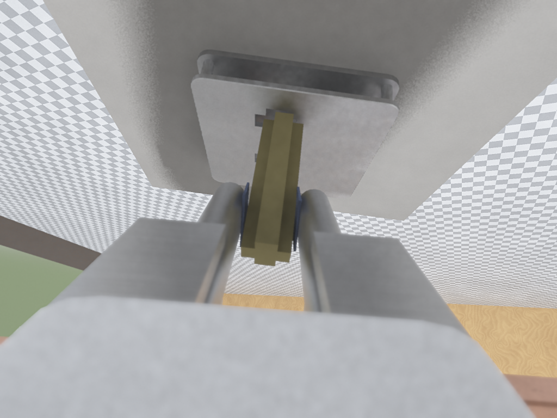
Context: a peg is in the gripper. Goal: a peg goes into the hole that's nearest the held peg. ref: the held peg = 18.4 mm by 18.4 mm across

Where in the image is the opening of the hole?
(275, 123)

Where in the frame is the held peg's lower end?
(283, 127)

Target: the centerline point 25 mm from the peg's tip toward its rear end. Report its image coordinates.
(277, 169)

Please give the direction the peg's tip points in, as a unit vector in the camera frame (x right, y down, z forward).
[0.11, -0.83, 0.54]

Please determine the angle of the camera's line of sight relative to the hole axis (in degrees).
54

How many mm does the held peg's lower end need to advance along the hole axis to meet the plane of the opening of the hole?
2.9 mm

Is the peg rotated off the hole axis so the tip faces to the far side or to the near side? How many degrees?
10° to the far side

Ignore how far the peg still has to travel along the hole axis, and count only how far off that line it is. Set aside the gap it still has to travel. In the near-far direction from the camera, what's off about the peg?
It's too near the camera.

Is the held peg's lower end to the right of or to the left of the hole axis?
Right

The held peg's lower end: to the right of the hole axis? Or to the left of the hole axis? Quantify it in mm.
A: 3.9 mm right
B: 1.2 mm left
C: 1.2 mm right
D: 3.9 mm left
A

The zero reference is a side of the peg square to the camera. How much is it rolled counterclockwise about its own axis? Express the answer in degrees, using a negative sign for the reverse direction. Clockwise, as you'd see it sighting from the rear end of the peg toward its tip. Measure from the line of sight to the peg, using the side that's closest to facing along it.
1
